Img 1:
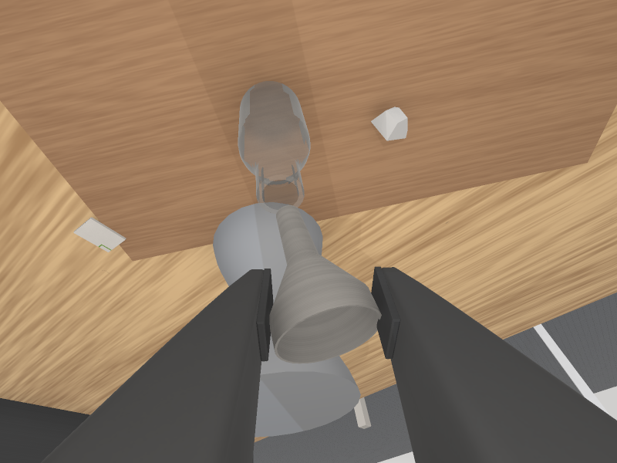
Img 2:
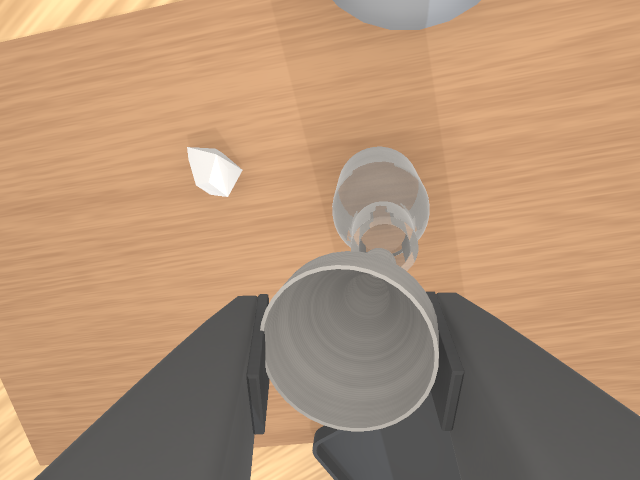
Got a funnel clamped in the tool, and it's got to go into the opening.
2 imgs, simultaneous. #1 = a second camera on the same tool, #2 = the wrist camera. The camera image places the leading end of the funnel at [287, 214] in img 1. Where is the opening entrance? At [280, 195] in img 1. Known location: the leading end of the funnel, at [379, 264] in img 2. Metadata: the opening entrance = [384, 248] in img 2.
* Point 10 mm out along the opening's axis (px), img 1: [282, 208]
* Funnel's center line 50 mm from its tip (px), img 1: [320, 310]
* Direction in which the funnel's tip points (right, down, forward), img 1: [-0.26, -0.71, 0.66]
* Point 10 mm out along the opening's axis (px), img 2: [385, 258]
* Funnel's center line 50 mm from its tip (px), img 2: [353, 330]
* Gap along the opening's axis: 15 mm
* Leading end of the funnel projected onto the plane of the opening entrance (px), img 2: [378, 248]
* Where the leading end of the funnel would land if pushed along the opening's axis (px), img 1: [284, 195]
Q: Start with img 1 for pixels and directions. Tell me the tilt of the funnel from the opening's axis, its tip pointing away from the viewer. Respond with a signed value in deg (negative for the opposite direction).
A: -4
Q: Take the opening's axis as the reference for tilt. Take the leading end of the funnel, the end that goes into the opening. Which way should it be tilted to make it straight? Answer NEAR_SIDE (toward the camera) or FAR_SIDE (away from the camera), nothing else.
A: FAR_SIDE
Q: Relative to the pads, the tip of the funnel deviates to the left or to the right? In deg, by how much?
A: Left, 14°
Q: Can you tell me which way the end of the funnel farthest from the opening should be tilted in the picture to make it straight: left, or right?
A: Left
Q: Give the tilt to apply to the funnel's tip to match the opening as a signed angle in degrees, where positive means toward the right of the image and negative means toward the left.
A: +8°
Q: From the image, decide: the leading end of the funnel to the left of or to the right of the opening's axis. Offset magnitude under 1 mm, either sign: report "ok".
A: Right
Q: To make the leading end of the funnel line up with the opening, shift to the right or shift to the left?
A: Left
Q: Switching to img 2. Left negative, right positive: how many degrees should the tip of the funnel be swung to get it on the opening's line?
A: -8°
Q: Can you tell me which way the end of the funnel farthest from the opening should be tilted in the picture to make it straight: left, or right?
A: Right
